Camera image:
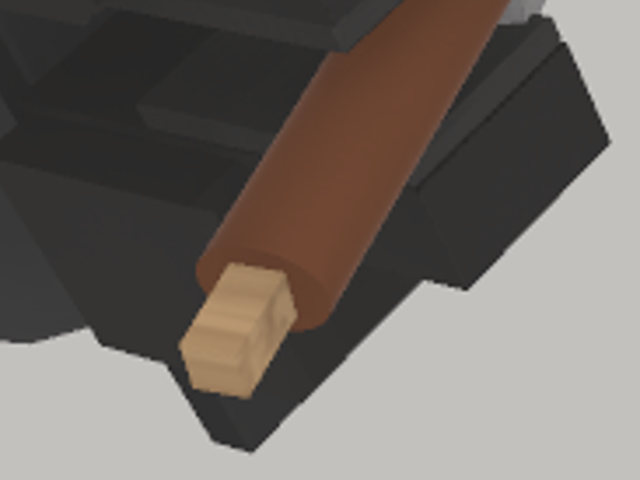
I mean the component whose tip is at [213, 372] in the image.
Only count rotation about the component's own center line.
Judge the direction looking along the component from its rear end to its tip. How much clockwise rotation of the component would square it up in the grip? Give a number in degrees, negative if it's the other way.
15
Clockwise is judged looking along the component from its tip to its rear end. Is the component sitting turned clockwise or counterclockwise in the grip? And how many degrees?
15 degrees clockwise
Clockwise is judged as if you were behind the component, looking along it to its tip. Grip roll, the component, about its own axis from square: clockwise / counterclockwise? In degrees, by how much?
15 degrees counterclockwise
